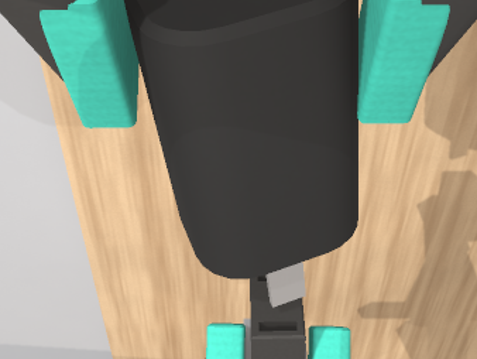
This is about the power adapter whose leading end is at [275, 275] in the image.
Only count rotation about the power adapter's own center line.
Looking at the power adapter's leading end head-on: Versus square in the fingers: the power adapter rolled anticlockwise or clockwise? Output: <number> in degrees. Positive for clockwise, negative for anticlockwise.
19
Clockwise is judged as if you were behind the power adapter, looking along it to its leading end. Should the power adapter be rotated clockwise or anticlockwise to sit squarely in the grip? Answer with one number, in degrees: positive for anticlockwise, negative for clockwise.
-19
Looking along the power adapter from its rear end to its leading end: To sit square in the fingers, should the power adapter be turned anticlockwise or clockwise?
Clockwise
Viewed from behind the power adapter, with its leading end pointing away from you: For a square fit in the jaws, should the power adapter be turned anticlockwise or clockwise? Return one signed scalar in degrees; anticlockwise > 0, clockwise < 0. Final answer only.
-19
